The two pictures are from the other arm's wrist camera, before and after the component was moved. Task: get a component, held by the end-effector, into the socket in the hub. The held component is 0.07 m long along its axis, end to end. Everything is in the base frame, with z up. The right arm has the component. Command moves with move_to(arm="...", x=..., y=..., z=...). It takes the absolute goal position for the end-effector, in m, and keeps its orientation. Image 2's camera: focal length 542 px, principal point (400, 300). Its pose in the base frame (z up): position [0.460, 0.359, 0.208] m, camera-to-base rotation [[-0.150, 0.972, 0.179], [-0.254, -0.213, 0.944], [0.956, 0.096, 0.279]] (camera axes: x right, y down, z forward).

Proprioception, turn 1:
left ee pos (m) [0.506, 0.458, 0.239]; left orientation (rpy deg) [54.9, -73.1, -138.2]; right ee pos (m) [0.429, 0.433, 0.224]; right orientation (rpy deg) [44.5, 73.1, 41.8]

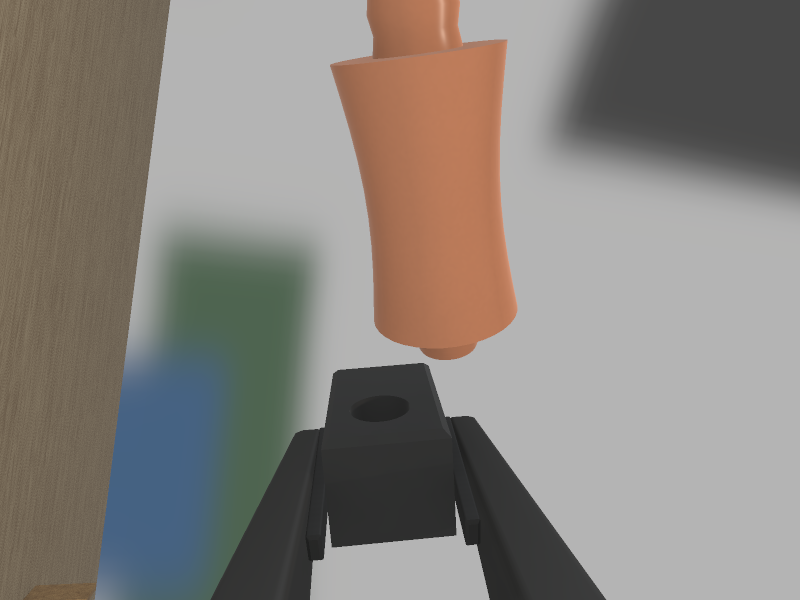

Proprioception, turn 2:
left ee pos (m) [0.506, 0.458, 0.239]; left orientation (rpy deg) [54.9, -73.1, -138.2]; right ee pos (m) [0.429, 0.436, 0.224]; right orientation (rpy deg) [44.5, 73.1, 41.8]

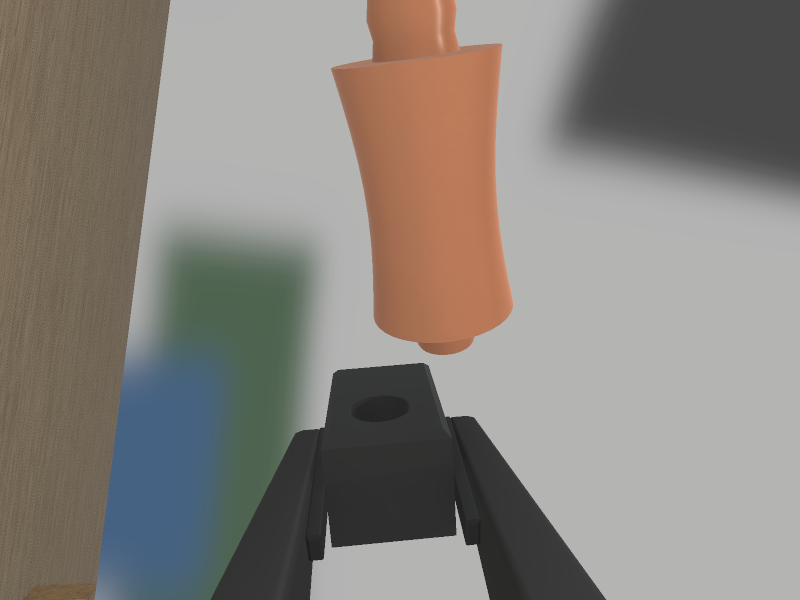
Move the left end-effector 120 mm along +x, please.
move_to(arm="left", x=0.626, y=0.458, z=0.239)
